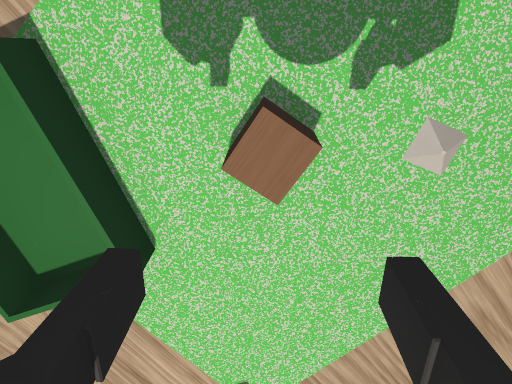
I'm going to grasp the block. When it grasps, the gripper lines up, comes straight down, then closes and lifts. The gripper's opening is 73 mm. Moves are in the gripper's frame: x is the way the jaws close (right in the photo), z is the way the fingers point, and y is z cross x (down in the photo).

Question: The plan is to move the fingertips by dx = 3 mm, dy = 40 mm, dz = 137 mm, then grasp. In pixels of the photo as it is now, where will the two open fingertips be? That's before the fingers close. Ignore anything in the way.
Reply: (217, 203) and (319, 206)

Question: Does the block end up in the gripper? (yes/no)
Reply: no

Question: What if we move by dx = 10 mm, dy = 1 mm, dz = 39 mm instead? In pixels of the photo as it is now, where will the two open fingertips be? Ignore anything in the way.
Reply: (197, 217) and (376, 222)

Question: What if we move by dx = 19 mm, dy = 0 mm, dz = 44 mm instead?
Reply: (223, 211) and (397, 216)

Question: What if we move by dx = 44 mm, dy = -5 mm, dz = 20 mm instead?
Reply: (285, 230) and (495, 236)

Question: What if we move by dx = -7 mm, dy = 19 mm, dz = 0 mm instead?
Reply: (129, 318) and (352, 326)

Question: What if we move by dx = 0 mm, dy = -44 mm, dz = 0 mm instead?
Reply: (124, 132) and (408, 139)

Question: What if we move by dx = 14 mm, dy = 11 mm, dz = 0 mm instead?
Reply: (190, 302) and (421, 310)

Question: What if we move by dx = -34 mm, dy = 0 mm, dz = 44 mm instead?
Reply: (99, 207) and (270, 212)
